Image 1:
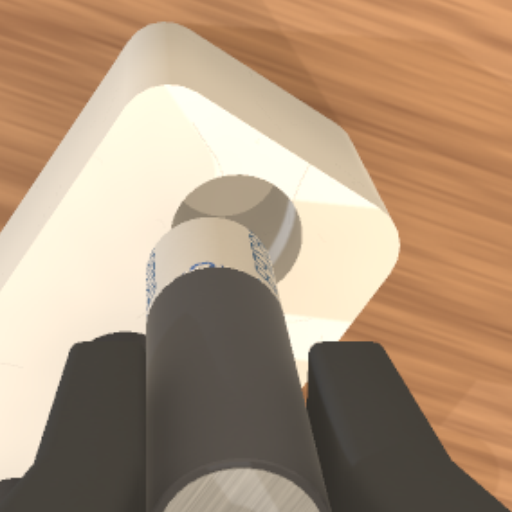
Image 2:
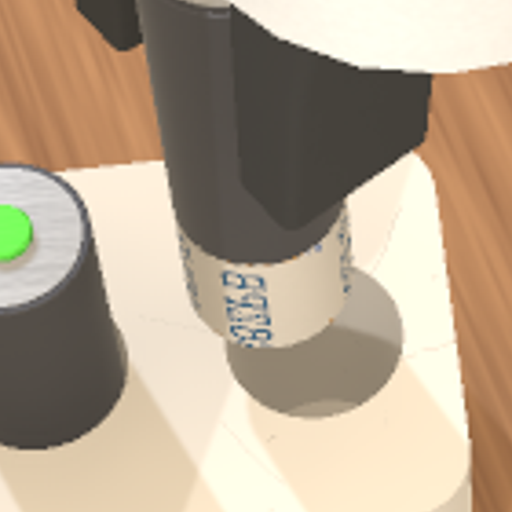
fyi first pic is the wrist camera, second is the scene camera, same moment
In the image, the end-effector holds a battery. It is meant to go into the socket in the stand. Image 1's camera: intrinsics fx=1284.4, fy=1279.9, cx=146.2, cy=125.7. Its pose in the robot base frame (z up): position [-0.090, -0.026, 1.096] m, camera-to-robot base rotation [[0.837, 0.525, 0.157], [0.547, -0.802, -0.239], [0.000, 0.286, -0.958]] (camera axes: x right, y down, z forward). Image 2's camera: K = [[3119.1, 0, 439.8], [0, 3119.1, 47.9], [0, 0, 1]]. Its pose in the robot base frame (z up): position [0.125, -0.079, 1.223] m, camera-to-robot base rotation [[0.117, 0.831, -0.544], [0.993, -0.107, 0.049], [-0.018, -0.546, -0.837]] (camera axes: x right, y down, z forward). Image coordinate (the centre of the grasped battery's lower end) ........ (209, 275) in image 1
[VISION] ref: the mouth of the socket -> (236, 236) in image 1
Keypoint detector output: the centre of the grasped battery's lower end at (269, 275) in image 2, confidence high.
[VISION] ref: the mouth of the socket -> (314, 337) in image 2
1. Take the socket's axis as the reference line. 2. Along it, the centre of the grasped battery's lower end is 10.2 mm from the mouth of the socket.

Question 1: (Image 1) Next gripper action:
Move the battery 5 mm right and 1 mm closer to the camera. Then guide it straight in.
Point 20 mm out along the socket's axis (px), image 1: (246, 290)
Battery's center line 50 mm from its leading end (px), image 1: (230, 460)
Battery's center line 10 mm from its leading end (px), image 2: (263, 229)
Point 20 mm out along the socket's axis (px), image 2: (304, 249)
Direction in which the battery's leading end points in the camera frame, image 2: [0.02, 0.55, 0.84]
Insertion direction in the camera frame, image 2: [0.02, 0.55, 0.84]
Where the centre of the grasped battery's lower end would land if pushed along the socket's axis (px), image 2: (275, 319)
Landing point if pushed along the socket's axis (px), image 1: (205, 248)
